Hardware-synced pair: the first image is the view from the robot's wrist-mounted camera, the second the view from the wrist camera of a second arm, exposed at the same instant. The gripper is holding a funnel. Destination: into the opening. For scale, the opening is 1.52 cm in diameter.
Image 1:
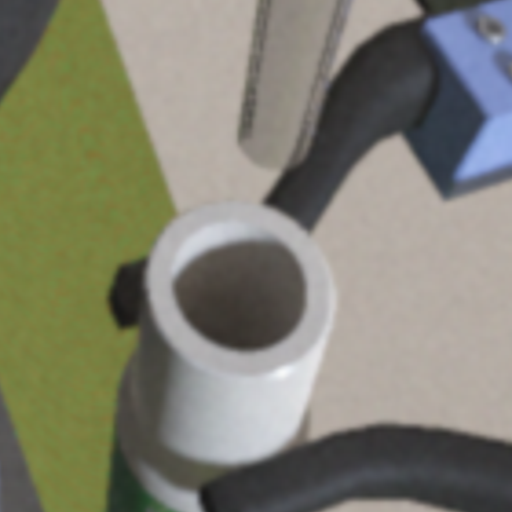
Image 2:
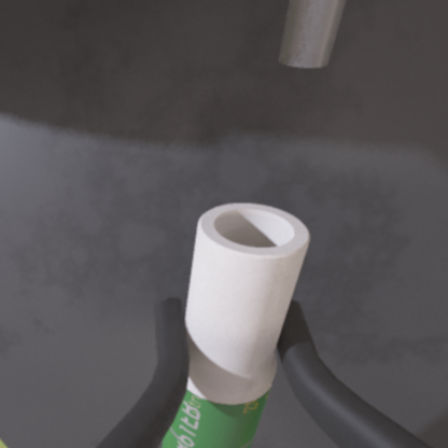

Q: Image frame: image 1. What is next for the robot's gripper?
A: It's lined up and straight, so slide it straight in.
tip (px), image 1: (272, 138)
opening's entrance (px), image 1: (239, 285)
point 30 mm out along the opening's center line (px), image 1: (268, 147)
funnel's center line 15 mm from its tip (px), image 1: (291, 55)
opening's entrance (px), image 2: (253, 227)
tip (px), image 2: (302, 62)
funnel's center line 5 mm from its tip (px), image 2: (312, 22)
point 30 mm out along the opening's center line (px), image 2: (293, 48)
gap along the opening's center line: 28.4 mm
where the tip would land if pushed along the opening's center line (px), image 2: (262, 230)
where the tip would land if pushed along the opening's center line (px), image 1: (244, 269)
